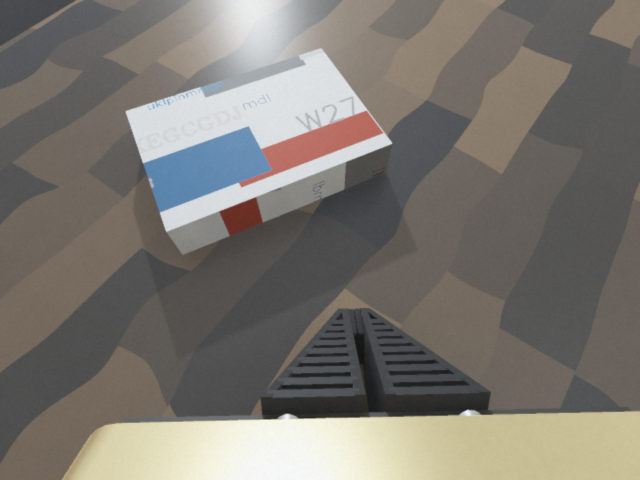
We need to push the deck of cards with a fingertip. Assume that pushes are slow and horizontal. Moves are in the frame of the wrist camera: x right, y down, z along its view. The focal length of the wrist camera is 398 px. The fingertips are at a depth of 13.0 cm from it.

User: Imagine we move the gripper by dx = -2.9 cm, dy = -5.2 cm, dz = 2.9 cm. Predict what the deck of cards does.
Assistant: It slides along with almost no turn.

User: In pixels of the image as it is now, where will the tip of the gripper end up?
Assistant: (274, 177)

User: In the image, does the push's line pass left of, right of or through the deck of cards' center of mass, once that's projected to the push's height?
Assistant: Through it

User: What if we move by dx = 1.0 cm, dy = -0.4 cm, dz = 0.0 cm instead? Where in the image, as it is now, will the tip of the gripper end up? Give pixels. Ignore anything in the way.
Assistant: (383, 309)

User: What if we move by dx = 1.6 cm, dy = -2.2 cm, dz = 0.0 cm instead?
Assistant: (403, 257)

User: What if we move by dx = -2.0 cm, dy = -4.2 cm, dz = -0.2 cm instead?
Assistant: (291, 194)
